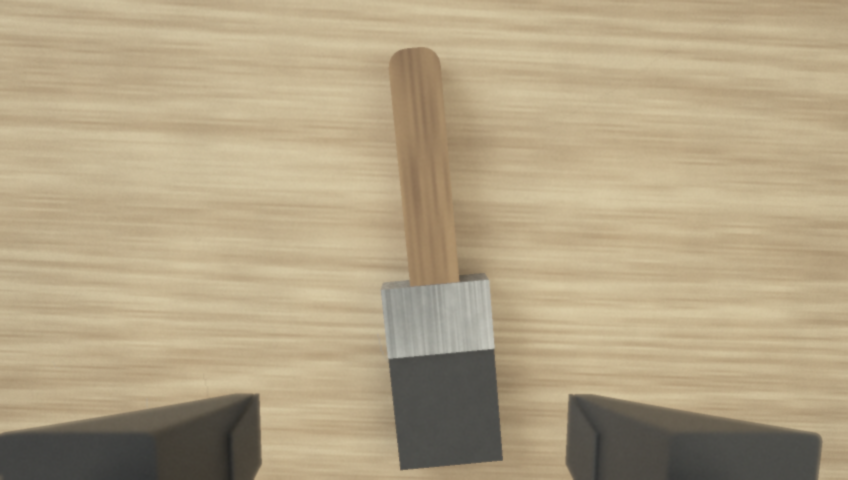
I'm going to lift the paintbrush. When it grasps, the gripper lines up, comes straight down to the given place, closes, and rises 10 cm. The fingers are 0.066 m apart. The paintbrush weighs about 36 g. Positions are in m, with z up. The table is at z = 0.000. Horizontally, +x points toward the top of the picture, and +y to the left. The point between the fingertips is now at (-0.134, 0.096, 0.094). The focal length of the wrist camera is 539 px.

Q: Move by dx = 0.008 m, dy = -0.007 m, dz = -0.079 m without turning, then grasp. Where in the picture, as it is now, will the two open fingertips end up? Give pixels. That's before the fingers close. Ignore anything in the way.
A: (343, 302) and (527, 303)

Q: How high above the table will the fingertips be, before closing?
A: 0.015 m

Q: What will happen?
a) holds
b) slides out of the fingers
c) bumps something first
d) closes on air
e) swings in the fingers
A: d

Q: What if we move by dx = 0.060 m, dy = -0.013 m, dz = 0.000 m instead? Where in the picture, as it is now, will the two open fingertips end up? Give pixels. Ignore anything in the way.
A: (313, 146) and (640, 149)

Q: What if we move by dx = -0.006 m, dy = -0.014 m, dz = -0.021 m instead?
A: (340, 411) and (597, 411)
